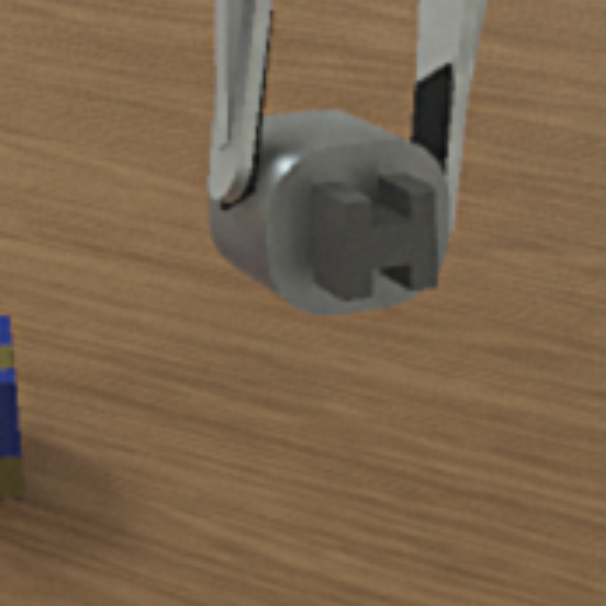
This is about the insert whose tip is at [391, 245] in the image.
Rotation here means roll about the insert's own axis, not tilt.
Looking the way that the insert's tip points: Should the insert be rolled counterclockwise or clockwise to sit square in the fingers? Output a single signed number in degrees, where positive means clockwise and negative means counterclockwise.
-21
